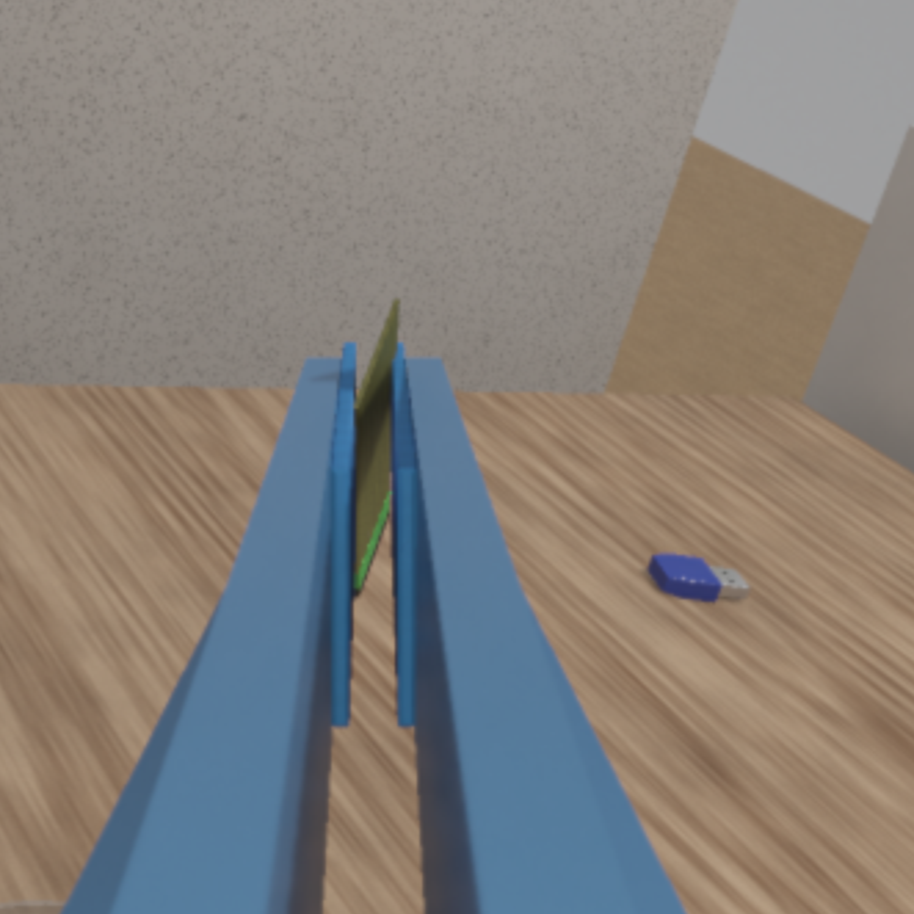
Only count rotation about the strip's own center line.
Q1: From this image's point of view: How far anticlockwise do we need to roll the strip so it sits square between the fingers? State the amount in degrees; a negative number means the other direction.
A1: 20
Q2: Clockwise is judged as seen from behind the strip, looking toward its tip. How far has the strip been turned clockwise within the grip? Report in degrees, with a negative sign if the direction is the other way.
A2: 20
